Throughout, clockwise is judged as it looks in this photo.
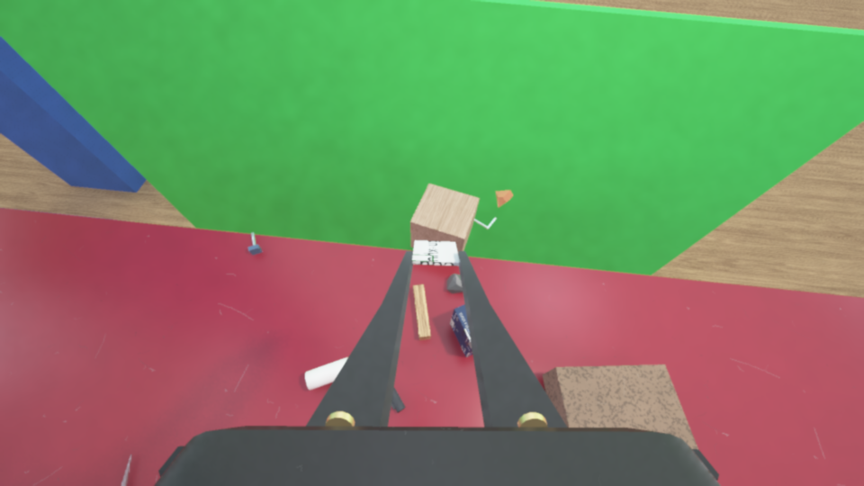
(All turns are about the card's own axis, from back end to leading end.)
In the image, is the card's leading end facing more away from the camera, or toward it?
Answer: away
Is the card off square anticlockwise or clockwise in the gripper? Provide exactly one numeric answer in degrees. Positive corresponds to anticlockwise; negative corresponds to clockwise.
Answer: -3
